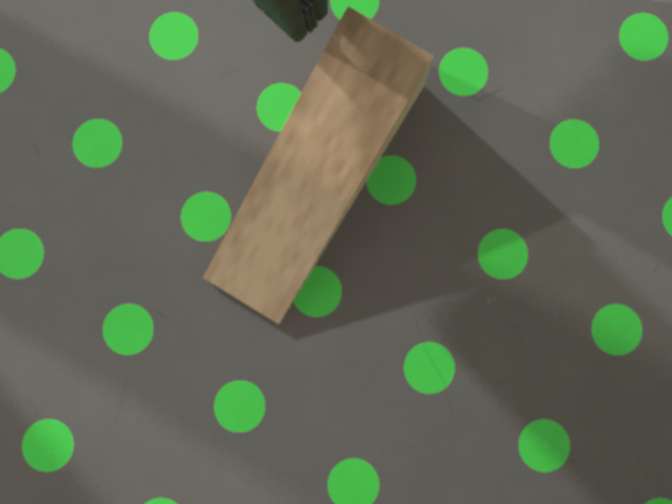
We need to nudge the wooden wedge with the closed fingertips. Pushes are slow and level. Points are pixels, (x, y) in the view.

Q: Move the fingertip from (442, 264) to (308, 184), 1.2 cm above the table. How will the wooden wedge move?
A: It slides, and turns clockwise by about 30° (seen from above).
